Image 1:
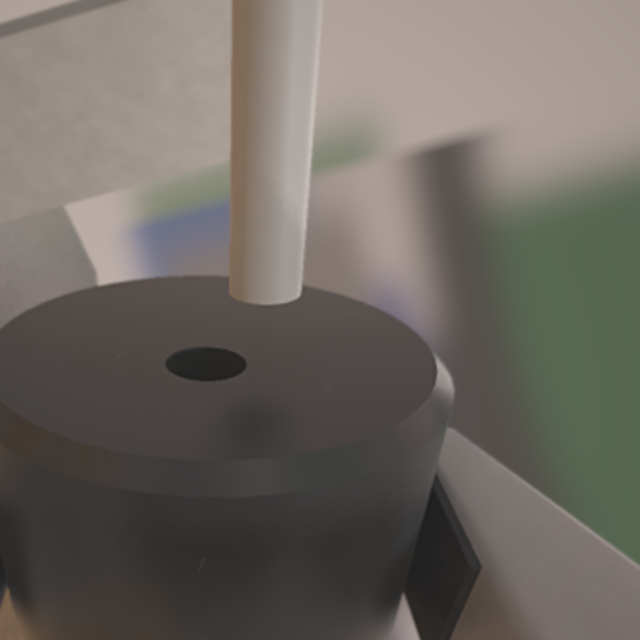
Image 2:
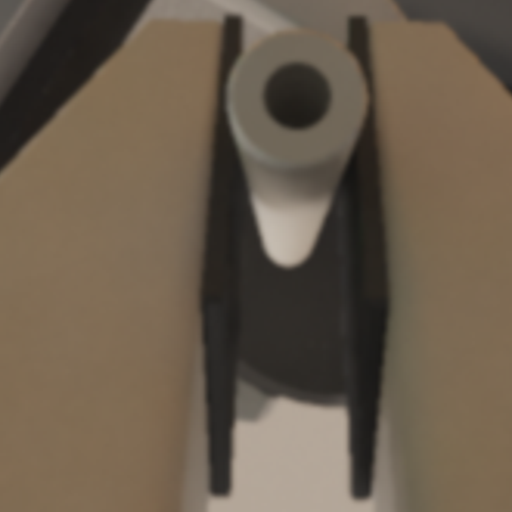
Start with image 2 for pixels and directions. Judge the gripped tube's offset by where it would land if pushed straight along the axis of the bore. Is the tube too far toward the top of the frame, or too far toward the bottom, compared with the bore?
Too far toward the bottom

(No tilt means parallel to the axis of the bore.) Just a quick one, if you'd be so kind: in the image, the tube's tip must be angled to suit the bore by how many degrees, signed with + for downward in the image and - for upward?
-2°

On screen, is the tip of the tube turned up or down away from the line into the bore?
down

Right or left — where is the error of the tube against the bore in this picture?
Left
